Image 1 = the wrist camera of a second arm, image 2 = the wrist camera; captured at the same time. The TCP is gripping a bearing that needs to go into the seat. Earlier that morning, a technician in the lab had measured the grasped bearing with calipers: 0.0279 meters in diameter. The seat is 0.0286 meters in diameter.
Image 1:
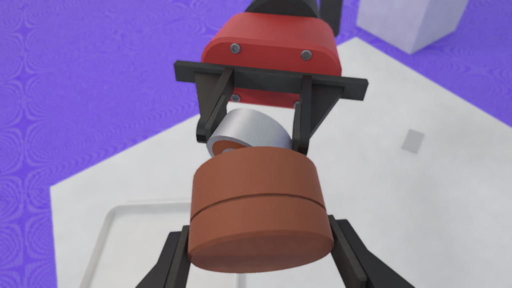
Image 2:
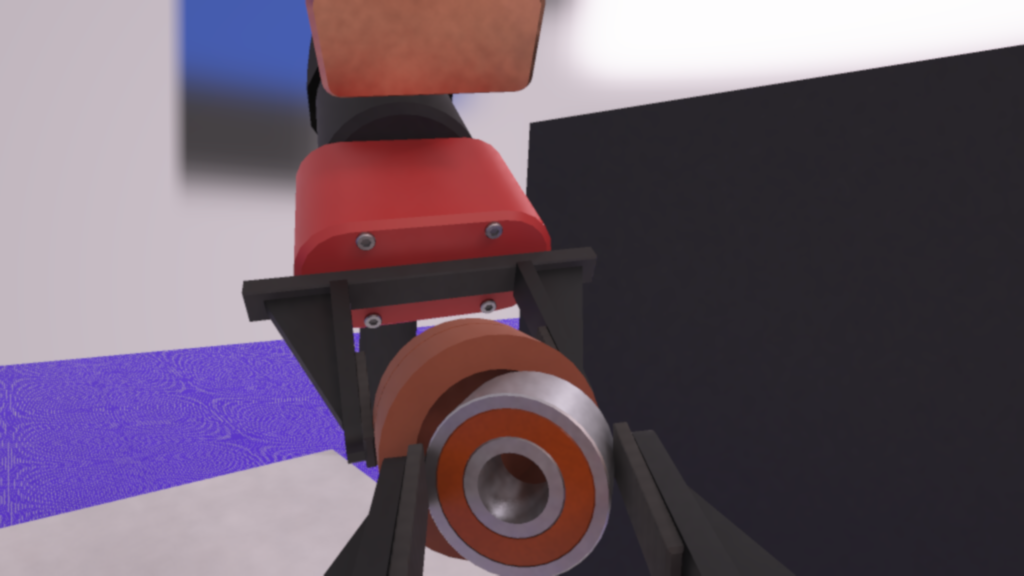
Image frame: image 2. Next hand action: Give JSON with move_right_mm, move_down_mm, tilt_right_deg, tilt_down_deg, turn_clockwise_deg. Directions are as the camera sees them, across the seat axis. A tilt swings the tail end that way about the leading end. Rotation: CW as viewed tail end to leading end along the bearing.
{"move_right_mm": -4.1, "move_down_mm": 1.3, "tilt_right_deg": 30, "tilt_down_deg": -1, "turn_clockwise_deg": 0}
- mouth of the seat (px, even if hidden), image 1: (255, 181)
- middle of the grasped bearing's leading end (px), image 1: (241, 163)
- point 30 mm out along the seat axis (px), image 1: (250, 114)
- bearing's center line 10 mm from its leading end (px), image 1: (254, 141)
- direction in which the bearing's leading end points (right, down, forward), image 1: [-0.43, 0.74, -0.52]
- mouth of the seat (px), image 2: (496, 448)
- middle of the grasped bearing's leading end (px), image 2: (530, 453)
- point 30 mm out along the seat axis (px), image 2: (557, 533)
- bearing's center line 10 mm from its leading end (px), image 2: (517, 479)
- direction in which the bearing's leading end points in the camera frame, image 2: [0.23, -0.09, 0.97]
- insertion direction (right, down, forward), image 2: [-0.28, -0.07, 0.96]
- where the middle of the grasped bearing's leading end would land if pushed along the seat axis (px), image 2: (518, 438)
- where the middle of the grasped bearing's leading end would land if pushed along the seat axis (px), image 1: (242, 181)
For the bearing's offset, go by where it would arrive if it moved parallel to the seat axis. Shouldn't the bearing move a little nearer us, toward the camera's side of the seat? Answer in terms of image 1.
No
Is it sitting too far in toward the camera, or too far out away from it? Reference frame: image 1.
Too far in toward the camera
